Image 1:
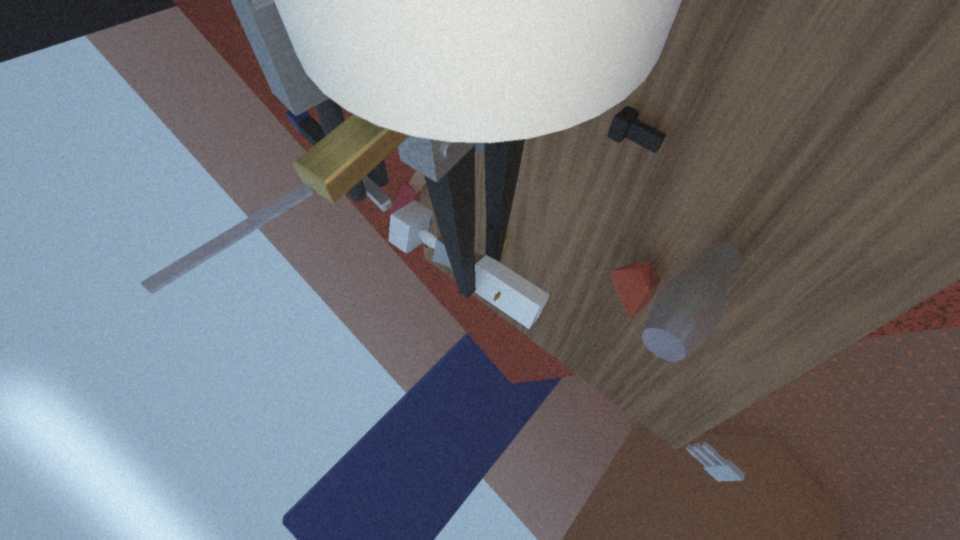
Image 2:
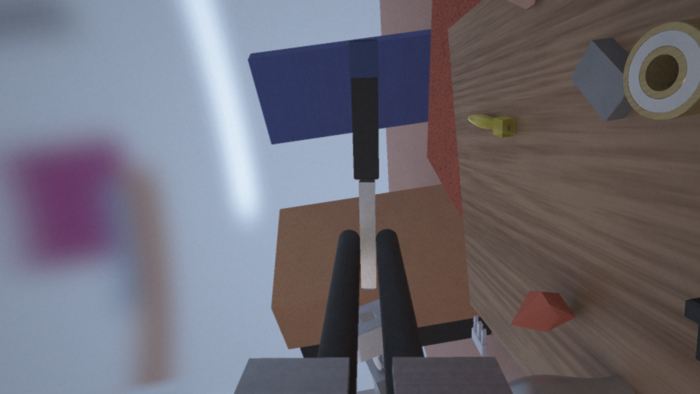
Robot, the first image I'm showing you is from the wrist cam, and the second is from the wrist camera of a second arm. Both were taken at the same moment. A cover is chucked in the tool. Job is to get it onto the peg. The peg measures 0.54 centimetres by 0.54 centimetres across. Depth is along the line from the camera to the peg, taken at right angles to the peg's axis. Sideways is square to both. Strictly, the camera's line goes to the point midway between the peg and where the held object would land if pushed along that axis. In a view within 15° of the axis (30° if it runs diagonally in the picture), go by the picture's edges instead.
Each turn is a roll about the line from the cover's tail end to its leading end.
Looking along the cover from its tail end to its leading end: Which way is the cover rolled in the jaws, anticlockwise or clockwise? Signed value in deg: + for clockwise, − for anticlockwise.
21

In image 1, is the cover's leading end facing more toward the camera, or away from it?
away

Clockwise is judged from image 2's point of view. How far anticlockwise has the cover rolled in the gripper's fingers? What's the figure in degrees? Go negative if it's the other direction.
21

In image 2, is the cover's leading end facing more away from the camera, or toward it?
toward

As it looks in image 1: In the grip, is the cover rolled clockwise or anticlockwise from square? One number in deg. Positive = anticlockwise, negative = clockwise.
-21

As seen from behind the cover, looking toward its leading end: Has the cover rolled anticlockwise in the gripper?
no
